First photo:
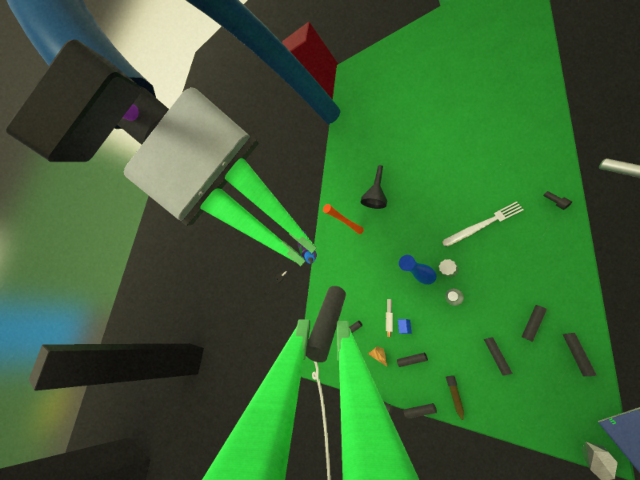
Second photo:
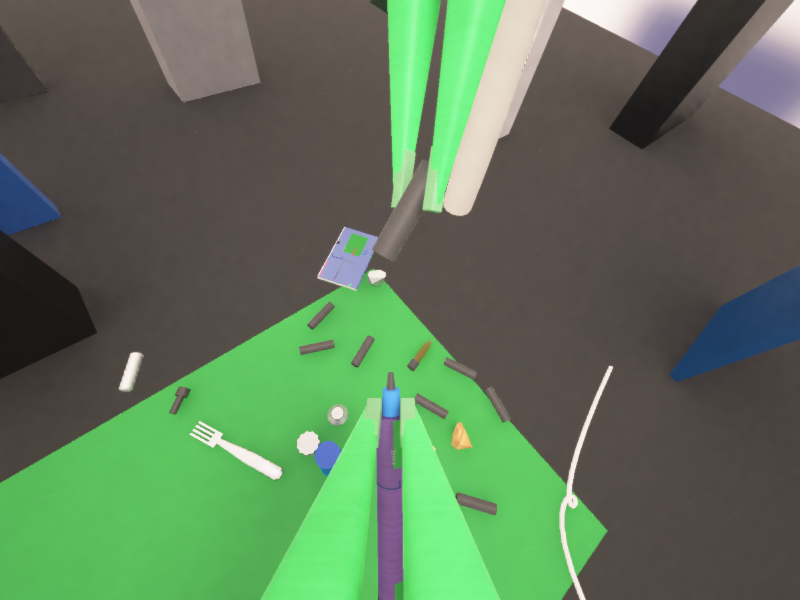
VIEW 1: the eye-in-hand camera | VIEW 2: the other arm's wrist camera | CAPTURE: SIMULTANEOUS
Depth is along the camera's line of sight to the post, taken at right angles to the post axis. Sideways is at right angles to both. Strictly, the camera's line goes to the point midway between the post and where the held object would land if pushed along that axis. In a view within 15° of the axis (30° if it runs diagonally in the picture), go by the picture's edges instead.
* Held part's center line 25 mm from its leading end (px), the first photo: (327, 318)
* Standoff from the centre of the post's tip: 61.2 mm
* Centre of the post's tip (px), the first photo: (311, 262)
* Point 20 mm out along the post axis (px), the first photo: (314, 269)
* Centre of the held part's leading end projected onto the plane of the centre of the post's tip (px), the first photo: (323, 266)

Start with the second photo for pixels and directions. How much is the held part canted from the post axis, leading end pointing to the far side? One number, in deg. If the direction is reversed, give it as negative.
+8

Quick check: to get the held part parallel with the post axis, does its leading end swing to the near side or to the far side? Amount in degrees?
8° to the near side
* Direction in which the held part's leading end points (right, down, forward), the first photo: [0.28, -0.52, 0.81]

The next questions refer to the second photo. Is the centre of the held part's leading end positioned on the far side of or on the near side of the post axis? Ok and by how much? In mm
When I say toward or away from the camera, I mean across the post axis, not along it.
11.3 mm to the far side
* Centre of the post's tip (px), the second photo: (390, 372)
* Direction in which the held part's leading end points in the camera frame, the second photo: [-0.51, 0.84, 0.17]
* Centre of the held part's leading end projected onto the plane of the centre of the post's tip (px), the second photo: (384, 366)

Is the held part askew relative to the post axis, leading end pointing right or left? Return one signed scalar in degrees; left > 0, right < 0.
+31

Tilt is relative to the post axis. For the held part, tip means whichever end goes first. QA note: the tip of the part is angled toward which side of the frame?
Left
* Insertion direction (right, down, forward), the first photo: [-0.15, -0.23, 0.96]
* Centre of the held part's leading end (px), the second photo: (382, 255)
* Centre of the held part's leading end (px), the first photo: (336, 292)
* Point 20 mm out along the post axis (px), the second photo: (390, 334)

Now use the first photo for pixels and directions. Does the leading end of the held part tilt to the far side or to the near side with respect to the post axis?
Near side

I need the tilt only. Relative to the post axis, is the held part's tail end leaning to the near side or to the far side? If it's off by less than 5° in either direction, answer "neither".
Far side
